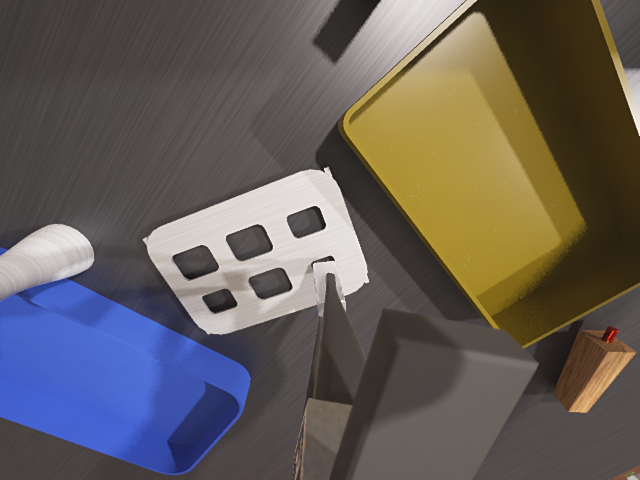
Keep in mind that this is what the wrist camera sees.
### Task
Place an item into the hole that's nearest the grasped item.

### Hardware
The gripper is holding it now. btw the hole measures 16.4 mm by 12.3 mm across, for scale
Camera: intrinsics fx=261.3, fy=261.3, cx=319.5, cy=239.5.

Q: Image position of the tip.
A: (324, 268)
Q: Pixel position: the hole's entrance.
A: (324, 266)
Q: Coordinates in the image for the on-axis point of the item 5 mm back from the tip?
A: (325, 273)
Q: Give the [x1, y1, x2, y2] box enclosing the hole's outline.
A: [309, 254, 338, 277]
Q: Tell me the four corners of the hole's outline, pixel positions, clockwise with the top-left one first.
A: (309, 262), (332, 254), (338, 269), (316, 277)
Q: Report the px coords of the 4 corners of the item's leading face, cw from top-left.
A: (312, 263), (336, 260), (336, 273), (313, 276)
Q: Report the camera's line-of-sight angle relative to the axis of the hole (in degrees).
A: 28 degrees
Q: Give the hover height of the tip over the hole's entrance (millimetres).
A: 6.7 mm
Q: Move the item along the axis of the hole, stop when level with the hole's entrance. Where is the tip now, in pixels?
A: (324, 263)
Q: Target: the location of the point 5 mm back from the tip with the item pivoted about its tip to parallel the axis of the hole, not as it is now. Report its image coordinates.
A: (325, 272)
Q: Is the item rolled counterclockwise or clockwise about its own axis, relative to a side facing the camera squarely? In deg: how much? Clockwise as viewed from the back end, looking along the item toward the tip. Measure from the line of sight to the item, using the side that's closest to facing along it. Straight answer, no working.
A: Clockwise, 5 degrees
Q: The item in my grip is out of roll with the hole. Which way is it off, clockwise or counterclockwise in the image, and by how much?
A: Clockwise, by 17°.
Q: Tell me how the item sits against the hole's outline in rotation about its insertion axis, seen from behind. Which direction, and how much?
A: Clockwise, 17 degrees
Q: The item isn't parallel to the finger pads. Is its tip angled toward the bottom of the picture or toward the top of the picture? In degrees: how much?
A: Can't tell exactly from this view: somewhere between 30 degrees up and 0 degrees. I'd look again from closer, or from another side.
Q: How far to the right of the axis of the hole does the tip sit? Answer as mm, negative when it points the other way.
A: 0.2
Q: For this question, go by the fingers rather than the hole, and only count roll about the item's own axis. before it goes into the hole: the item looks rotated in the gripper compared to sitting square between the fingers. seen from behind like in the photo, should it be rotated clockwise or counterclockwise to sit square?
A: clockwise
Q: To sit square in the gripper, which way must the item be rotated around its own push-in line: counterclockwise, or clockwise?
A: It must be rotated clockwise, by 16 degrees.
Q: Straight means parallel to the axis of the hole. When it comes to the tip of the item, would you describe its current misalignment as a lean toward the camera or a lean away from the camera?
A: Toward
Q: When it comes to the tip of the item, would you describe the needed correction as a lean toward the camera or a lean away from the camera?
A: Away
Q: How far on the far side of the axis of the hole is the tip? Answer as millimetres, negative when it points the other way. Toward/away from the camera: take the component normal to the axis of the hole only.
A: -1.8
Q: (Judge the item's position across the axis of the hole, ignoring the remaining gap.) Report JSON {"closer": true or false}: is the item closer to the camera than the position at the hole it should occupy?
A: {"closer": true}
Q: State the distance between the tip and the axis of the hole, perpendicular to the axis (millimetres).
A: 1.8 mm
